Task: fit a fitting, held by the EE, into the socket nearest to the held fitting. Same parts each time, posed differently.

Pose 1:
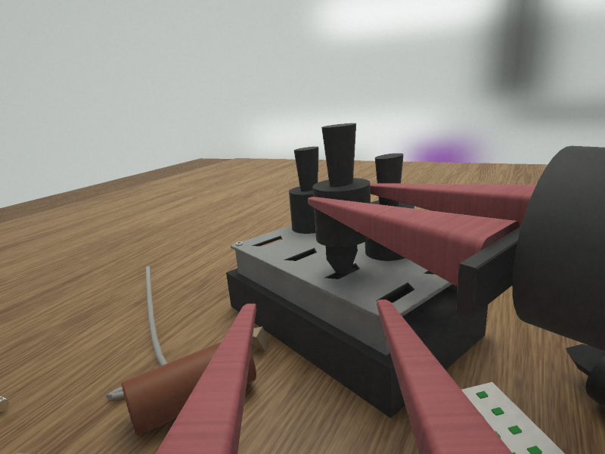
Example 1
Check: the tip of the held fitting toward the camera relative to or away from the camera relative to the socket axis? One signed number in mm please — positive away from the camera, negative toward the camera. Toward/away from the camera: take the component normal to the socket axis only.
0.0
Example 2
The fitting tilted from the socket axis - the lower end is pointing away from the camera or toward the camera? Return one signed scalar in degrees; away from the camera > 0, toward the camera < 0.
0.0

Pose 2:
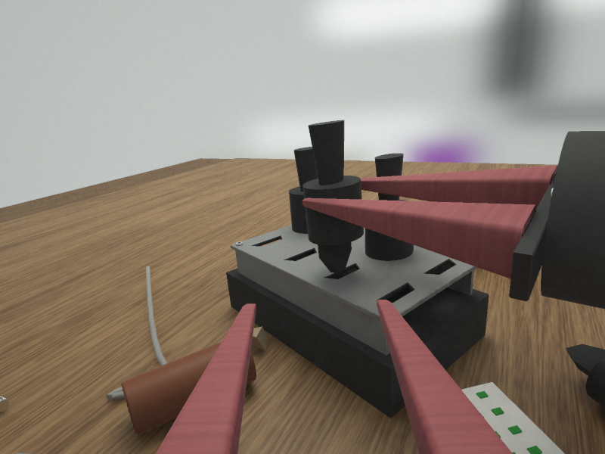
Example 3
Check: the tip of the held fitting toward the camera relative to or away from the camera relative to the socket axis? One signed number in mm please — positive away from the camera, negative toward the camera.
-1.8
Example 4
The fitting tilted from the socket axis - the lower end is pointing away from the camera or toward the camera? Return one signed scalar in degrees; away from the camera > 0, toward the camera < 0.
-0.2
